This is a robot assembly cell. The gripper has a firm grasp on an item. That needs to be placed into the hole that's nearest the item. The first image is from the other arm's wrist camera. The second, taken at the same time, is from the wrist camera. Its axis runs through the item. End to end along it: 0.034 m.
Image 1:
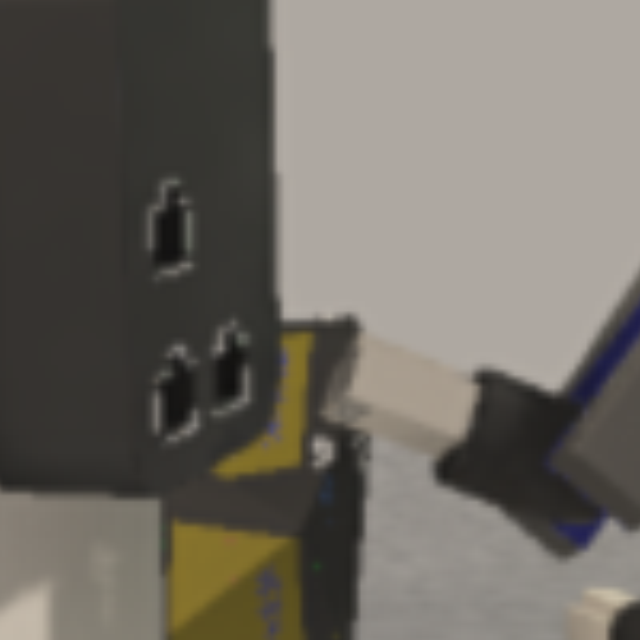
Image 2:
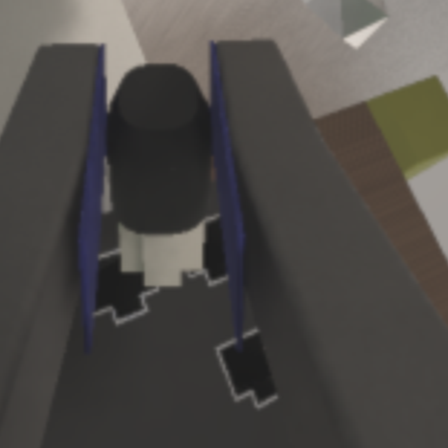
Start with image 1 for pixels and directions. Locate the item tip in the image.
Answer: [340, 378]

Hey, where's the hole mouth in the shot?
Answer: [230, 376]

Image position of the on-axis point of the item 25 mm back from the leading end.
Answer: [534, 453]

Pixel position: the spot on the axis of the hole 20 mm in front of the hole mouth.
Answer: [394, 379]

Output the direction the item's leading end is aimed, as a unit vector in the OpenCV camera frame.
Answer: [-0.92, -0.35, -0.15]

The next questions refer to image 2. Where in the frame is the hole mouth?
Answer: [118, 277]

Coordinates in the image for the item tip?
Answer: [161, 250]

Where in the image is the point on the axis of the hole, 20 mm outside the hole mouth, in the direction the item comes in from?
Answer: [184, 236]

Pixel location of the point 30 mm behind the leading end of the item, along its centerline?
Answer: [158, 118]

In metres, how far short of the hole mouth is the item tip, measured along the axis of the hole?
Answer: 0.014 m

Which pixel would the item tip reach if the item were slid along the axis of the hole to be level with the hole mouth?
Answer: [118, 277]

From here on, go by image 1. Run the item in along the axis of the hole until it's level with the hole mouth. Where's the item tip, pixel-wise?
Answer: [231, 376]

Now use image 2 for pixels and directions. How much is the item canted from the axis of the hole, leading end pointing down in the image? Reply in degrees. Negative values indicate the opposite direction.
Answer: +26.9

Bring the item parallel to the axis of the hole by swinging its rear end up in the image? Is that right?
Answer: No

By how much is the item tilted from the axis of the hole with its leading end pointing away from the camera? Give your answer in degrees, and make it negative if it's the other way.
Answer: +19.7

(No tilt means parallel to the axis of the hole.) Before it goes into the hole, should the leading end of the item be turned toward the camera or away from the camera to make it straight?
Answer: toward

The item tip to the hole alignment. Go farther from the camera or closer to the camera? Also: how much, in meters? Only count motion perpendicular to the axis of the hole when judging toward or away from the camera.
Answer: 0.000 m

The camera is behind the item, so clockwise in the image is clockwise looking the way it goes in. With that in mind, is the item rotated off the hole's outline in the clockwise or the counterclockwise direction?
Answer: It's rotated off in the clockwise direction.

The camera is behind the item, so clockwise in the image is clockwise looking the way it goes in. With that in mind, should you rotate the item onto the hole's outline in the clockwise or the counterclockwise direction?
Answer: Rotate it in the counterclockwise direction.

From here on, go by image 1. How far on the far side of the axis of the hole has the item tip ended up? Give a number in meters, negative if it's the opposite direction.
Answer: 0.000
